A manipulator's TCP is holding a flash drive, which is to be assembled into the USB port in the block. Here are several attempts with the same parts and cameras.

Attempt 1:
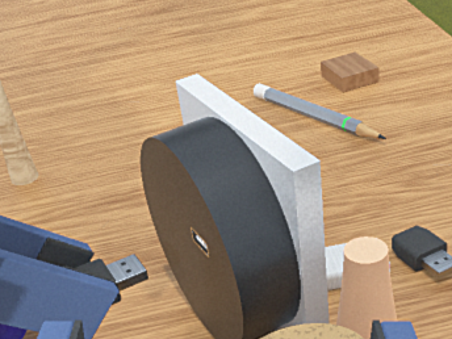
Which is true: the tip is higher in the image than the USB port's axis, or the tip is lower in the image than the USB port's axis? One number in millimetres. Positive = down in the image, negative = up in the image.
0.0
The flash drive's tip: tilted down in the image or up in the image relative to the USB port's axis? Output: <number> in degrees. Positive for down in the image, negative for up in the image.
0
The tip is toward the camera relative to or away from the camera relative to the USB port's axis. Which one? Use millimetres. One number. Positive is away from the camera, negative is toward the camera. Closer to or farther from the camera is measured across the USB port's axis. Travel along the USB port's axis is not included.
0.0
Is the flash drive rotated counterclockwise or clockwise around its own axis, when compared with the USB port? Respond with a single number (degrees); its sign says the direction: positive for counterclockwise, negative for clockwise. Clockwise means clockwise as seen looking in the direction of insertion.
0
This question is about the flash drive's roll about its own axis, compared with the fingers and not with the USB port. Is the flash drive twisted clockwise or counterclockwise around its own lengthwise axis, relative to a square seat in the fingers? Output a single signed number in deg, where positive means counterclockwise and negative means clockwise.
0
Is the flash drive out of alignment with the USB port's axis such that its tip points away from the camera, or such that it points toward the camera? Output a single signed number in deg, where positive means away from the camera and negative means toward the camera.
0
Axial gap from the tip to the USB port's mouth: 23.9 mm

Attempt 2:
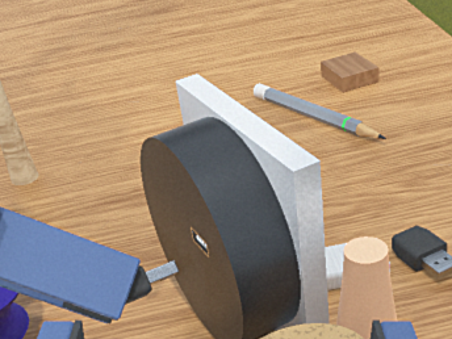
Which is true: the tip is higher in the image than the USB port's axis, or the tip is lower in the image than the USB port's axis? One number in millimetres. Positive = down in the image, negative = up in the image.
+5.4
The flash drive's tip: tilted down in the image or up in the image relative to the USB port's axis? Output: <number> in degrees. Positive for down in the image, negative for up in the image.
0
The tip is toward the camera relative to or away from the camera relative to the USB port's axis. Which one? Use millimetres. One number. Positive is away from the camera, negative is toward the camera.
+4.8
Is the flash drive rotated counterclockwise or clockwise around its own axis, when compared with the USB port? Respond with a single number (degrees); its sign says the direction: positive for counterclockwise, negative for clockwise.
+43
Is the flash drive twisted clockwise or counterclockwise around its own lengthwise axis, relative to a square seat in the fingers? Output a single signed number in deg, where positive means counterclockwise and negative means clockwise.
+2
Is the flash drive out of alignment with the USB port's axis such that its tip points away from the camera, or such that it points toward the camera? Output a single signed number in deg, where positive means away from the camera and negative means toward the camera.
-1
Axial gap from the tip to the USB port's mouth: 12.0 mm

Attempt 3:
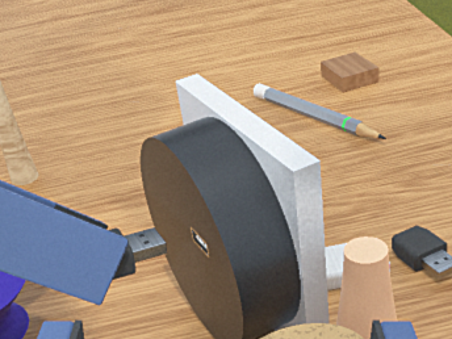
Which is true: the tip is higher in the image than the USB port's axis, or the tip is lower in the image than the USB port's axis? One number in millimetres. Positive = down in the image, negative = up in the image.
-5.9
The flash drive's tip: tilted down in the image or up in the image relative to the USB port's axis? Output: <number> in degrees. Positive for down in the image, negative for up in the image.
+6
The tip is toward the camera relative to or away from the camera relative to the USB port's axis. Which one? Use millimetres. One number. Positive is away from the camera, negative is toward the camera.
-20.3
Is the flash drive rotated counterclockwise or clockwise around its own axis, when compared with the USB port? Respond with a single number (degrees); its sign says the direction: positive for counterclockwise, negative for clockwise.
+4
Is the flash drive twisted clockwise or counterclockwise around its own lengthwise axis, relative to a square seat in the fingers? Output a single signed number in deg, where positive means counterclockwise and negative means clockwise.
-15
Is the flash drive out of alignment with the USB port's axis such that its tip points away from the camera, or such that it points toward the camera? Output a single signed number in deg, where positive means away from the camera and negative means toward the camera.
0
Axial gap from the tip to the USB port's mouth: 18.2 mm

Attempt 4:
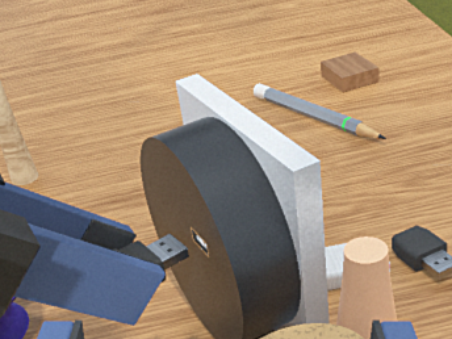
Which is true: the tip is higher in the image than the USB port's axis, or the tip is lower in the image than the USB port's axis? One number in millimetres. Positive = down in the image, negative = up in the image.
-1.8
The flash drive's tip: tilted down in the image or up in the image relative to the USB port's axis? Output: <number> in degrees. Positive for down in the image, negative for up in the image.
-5
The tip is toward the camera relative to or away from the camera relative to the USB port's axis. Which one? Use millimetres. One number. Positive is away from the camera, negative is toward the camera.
-1.3
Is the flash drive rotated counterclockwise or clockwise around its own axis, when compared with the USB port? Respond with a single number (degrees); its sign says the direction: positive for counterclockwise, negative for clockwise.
-2
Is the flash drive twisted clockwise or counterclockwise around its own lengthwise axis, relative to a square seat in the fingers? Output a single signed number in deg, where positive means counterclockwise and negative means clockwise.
0
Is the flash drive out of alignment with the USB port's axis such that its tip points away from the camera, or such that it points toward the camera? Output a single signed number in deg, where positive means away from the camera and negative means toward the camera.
+6
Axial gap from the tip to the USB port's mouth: 8.0 mm

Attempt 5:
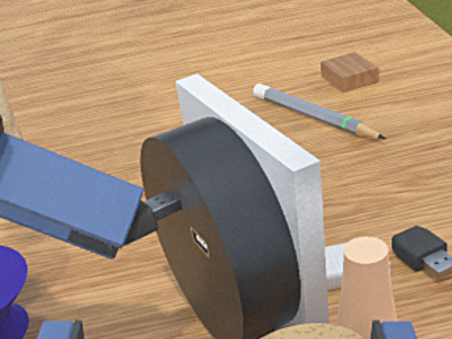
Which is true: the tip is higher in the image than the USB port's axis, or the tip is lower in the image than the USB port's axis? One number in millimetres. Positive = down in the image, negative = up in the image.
-18.3
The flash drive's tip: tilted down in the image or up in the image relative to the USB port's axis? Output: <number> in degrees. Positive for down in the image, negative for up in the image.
-3
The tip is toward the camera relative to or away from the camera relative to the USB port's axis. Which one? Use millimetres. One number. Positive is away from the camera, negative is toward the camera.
+8.6
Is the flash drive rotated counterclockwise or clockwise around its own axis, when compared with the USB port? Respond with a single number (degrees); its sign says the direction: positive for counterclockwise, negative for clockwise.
+10
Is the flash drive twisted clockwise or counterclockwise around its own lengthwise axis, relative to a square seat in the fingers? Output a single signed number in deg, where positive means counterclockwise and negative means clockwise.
-31
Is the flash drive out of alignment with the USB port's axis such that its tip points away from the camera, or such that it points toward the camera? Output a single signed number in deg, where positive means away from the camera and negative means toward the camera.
+1
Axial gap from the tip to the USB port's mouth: 0.5 mm

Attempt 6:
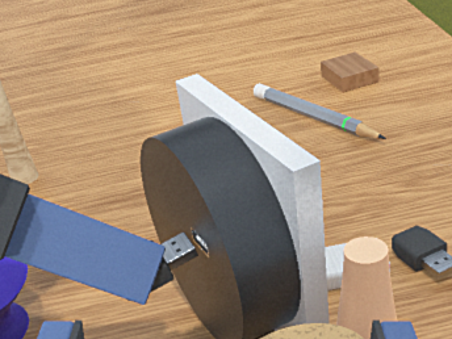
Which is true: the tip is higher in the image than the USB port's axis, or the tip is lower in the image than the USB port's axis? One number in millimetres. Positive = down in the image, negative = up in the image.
-0.7
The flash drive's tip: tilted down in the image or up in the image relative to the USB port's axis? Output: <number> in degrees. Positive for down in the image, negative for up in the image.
-6
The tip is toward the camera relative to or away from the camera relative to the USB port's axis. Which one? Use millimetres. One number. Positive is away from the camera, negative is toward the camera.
+5.3
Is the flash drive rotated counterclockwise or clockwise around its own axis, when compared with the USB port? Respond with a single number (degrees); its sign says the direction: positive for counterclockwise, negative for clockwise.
0
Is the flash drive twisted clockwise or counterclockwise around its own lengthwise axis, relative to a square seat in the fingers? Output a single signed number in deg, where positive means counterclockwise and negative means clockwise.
-29
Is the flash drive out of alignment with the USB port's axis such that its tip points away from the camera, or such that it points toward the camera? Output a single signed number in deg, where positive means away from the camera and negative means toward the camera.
-10
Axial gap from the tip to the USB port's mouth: 1.9 mm
